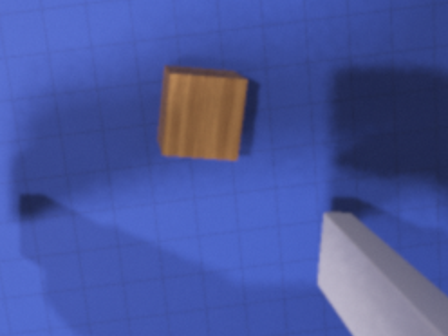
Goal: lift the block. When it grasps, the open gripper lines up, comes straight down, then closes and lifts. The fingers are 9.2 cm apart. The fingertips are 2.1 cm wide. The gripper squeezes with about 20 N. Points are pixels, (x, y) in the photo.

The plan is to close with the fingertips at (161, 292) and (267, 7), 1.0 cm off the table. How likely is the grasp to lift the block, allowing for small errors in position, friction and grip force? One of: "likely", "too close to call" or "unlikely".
likely
